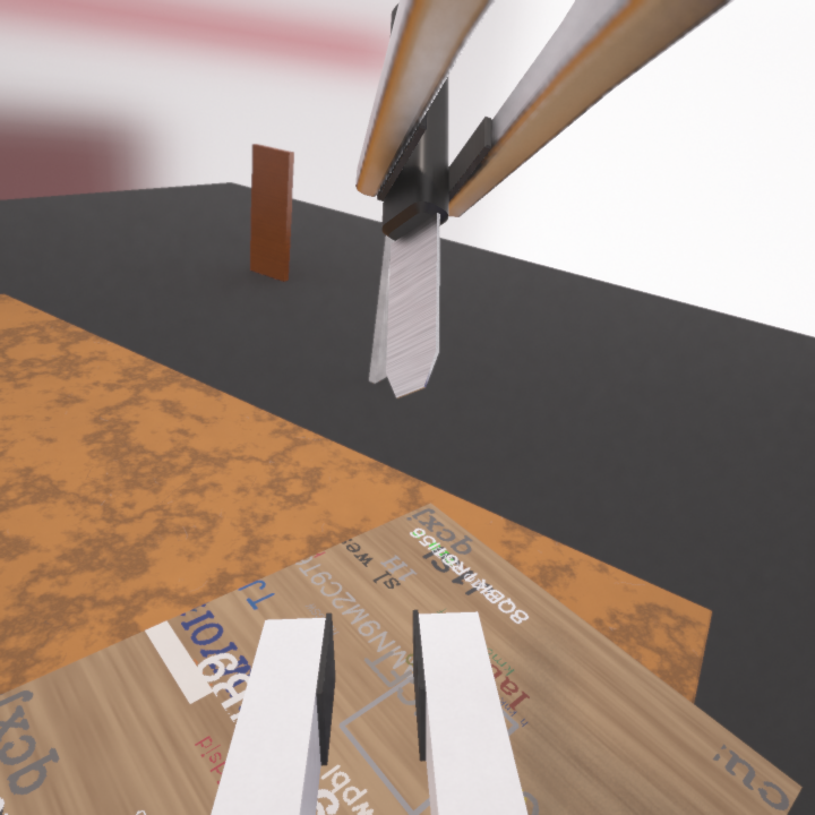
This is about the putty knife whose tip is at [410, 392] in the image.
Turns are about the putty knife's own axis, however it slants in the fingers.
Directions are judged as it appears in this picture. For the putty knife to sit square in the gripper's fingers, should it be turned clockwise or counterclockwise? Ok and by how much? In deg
counterclockwise, 19.3°
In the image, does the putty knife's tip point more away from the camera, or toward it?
toward
